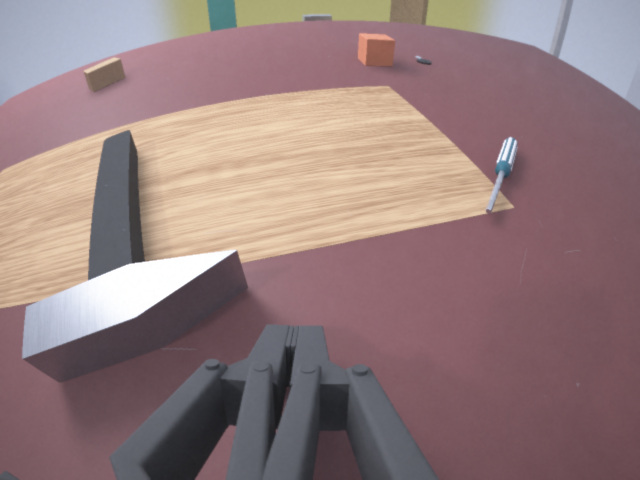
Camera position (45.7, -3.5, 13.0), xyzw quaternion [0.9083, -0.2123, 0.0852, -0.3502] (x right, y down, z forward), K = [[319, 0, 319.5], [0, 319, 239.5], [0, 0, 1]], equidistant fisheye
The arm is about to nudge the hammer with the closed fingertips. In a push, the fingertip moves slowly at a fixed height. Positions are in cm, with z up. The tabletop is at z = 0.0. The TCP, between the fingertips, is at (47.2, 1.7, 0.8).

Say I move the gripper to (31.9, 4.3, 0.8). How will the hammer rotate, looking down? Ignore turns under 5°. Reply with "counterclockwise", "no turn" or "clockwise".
no turn

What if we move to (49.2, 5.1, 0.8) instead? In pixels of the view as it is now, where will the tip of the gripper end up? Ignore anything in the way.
(302, 269)

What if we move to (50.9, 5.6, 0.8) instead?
(330, 250)

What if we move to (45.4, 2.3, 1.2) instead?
(246, 346)

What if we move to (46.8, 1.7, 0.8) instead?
(285, 349)

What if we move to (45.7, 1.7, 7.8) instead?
(214, 244)
